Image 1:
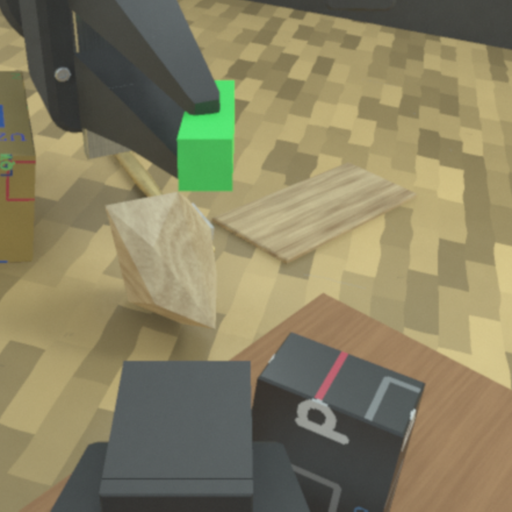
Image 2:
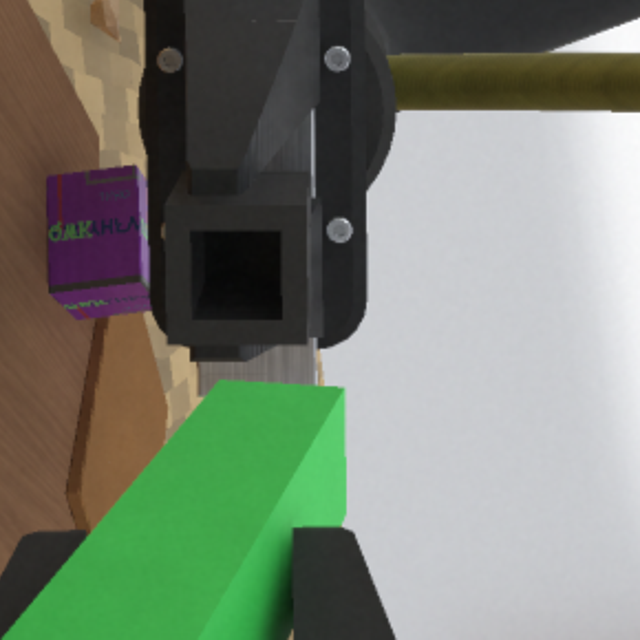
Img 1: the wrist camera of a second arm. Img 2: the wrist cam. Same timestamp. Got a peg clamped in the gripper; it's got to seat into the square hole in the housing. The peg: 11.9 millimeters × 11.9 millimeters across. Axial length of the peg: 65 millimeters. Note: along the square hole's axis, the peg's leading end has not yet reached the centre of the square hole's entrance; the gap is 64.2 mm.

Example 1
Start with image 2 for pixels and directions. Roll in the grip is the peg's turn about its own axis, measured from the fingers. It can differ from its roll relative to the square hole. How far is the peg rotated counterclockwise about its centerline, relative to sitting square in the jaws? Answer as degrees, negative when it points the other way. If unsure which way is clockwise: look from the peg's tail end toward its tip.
0
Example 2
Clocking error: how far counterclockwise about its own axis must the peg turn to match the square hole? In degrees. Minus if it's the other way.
0
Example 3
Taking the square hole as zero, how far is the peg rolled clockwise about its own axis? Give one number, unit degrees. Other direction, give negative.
0
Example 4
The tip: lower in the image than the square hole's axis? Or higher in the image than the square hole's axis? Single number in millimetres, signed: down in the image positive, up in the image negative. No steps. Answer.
-0.5
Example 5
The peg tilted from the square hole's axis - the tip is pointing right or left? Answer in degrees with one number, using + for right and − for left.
11
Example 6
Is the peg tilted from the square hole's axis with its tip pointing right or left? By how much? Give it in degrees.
Right, 11°
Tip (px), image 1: [205, 165]
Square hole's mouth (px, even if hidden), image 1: [188, 408]
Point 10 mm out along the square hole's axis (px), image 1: [192, 364]
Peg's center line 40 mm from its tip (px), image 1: [211, 120]
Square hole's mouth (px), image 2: [236, 275]
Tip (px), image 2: [282, 446]
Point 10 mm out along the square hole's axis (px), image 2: [230, 295]
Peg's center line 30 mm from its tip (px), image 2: [192, 589]
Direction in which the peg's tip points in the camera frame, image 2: [0.22, -0.06, 0.97]
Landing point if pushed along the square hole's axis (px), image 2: [301, 272]
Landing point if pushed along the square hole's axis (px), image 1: [189, 365]
